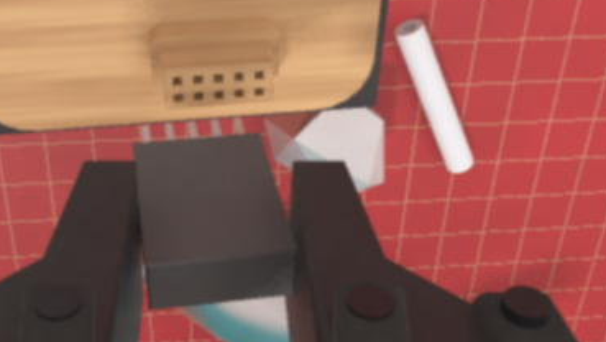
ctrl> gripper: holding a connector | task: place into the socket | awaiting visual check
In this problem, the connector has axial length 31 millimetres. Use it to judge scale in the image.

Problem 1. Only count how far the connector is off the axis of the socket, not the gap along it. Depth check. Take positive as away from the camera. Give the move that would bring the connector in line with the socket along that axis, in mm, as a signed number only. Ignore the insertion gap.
+3.8

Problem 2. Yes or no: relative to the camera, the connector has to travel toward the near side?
No

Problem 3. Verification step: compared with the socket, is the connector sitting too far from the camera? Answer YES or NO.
NO

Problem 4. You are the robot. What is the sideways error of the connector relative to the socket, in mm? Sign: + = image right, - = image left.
-5.3 mm

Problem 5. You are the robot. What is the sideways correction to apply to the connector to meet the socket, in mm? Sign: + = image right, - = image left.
+5.3 mm

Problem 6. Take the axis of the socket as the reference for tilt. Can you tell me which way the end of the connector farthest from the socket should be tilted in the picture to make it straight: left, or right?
Left

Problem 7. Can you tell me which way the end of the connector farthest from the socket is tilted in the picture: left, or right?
Right

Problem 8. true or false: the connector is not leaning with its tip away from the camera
false
